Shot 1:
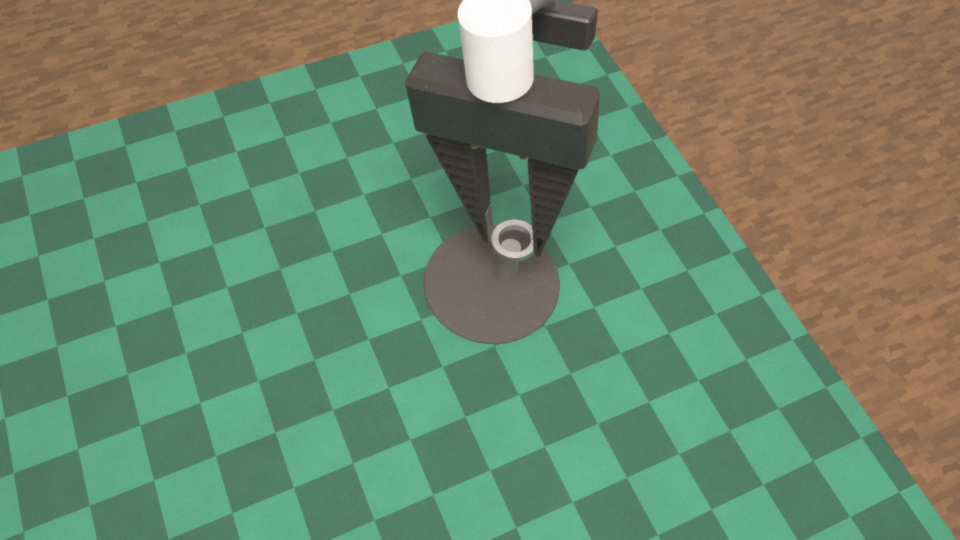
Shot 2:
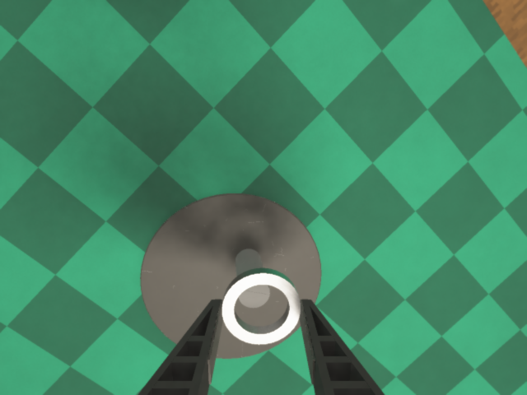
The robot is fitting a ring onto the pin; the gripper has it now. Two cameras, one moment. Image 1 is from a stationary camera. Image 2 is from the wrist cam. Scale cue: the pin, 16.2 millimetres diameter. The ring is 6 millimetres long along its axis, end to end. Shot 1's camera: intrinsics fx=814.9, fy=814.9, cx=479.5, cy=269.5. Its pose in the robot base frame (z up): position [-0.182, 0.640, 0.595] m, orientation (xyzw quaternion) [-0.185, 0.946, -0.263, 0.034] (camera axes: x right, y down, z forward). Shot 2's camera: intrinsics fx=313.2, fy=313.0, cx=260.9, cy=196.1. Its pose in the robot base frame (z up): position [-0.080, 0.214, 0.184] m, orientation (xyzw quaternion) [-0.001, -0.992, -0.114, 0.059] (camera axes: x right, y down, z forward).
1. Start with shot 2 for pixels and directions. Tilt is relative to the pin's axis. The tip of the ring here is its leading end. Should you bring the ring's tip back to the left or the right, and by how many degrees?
The left, 3°
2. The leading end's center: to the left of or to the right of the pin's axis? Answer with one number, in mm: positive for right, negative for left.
2.5
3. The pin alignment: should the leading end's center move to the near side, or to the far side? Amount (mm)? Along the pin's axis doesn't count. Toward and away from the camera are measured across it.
Near side, 0.6 mm
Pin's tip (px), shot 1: (510, 247)
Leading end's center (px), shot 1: (514, 242)
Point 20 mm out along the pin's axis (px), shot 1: (512, 233)
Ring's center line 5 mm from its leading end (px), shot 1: (514, 239)
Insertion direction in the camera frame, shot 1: [-0.03, 0.51, 0.86]
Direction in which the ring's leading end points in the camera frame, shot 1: [0.01, 0.53, 0.85]
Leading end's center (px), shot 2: (260, 302)
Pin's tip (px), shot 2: (254, 293)
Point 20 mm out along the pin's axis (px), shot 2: (258, 317)
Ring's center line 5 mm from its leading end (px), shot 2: (261, 308)
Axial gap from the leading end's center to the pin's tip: 8.2 mm
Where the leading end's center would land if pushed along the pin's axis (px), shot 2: (259, 293)
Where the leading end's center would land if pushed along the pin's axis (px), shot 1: (513, 248)
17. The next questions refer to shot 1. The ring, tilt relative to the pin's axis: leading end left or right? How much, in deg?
Right, 3°
